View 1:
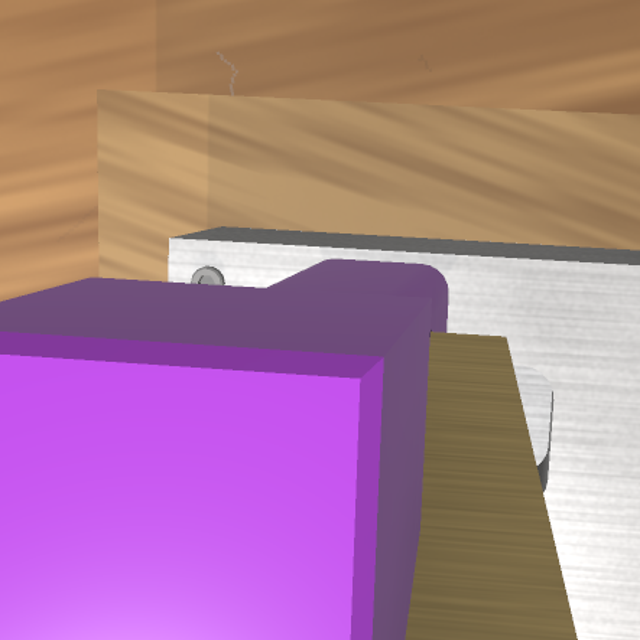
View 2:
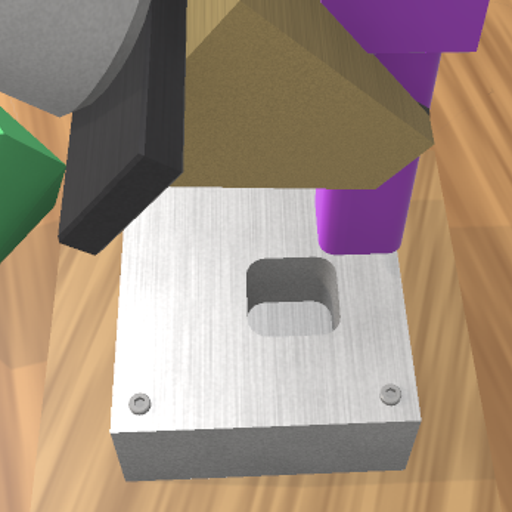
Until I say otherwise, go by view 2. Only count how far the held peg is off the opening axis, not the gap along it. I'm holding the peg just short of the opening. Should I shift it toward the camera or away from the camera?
I should shift it toward the camera.
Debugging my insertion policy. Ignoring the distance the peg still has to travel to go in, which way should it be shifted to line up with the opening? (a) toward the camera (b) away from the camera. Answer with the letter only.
a
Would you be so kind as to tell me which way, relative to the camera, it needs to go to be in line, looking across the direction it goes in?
Toward the camera
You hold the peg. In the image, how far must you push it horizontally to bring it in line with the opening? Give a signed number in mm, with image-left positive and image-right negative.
+12.2 mm
